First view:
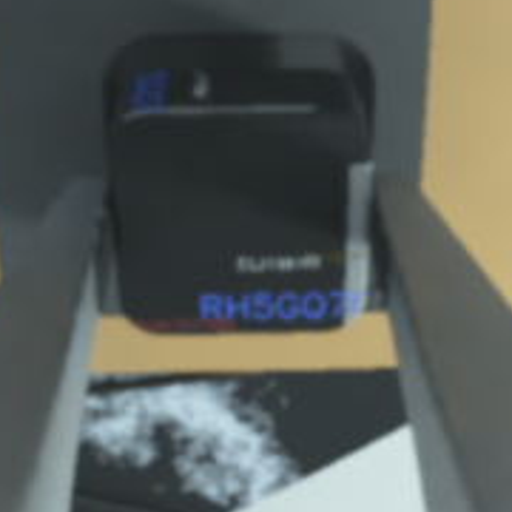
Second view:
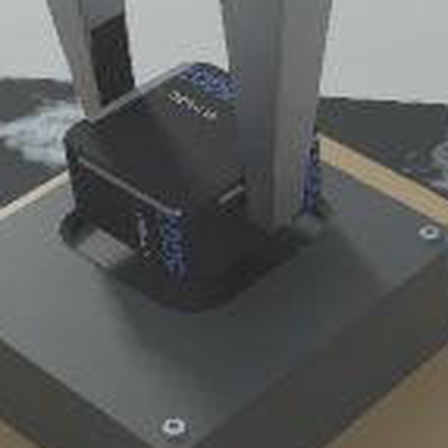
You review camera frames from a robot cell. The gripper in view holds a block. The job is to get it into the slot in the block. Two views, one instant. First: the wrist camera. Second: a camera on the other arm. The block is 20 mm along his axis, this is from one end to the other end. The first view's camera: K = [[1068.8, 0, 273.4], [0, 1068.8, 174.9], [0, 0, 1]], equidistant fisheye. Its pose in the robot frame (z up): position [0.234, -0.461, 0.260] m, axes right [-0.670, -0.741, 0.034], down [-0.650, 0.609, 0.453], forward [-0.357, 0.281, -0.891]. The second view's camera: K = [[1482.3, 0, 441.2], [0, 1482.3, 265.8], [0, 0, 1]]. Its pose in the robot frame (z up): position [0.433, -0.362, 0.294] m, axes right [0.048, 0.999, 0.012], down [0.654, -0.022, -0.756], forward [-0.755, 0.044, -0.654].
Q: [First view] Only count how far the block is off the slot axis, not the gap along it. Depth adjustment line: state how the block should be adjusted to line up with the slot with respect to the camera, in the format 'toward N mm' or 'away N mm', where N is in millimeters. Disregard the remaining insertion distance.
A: toward 1 mm

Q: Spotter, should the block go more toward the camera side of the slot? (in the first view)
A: Yes

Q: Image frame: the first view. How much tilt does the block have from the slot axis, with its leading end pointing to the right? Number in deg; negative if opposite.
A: 0
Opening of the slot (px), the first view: (240, 158)
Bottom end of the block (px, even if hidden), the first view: (240, 177)
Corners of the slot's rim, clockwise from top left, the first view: (110, 45), (366, 42), (357, 261), (125, 264)
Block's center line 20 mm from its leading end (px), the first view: (241, 231)
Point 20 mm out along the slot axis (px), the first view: (240, 210)
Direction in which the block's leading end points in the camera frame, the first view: [-0.04, -0.45, 0.89]
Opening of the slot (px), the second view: (197, 221)
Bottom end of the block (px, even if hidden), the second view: (200, 202)
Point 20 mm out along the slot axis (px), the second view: (188, 150)
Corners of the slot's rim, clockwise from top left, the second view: (52, 228), (201, 137), (340, 214), (193, 318)
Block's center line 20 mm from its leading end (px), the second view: (191, 129)
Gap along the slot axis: 5 mm
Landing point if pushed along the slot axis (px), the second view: (202, 218)
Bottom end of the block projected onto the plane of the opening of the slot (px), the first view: (239, 165)
